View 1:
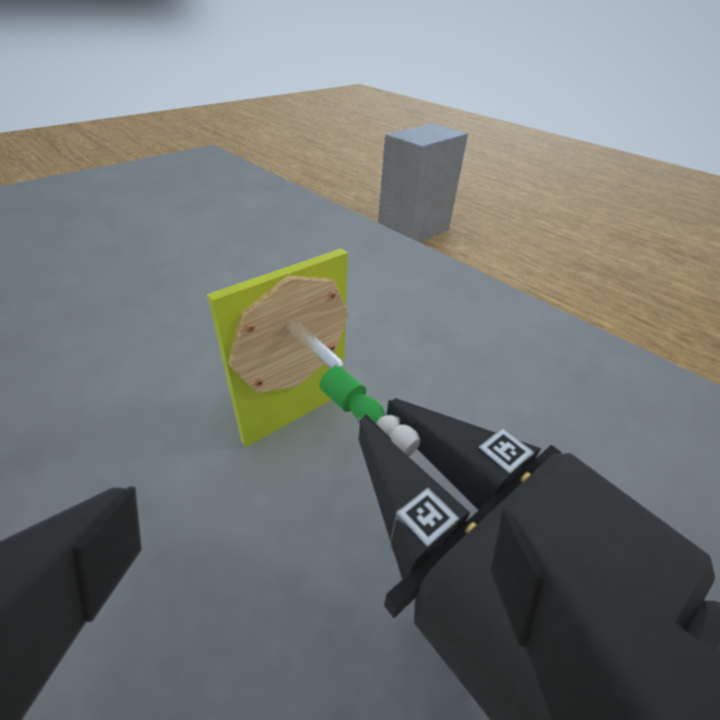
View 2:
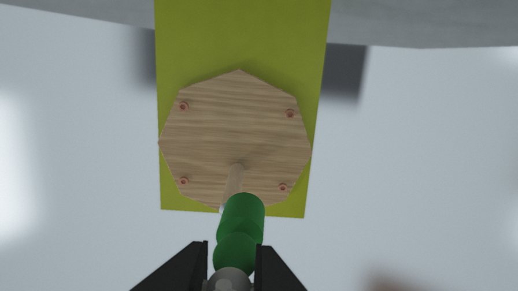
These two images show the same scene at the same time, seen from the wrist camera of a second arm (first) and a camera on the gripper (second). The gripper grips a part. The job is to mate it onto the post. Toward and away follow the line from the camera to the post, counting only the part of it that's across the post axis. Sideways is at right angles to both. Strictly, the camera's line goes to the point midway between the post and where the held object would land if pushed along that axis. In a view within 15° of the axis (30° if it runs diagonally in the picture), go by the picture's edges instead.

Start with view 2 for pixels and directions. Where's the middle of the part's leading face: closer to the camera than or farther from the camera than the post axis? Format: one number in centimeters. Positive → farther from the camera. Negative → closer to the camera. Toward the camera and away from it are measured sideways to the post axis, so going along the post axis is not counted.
-0.30
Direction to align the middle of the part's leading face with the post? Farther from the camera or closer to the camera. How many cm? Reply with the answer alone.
Farther, 0.30 cm
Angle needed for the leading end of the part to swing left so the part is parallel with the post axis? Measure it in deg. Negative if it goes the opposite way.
2.5
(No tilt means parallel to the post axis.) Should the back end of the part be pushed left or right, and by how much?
Right, 2.5°
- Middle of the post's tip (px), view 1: [340, 369]
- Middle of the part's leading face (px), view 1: [331, 378]
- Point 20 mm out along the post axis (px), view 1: [363, 390]
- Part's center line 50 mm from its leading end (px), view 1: [397, 436]
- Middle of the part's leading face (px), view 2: [244, 210]
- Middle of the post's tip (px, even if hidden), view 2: [228, 213]
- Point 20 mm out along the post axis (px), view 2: [222, 242]
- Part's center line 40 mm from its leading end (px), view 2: [231, 281]
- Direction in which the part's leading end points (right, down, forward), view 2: [0.05, -0.29, 0.96]
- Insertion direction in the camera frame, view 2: [0.00, -0.29, 0.96]
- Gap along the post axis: 0.09 cm
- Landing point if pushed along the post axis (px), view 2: [244, 209]
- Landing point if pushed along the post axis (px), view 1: [330, 377]
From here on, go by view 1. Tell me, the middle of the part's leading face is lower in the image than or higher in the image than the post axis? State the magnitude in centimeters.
Lower, 0.70 cm
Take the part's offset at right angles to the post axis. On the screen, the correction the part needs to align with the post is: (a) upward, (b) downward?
(a) upward
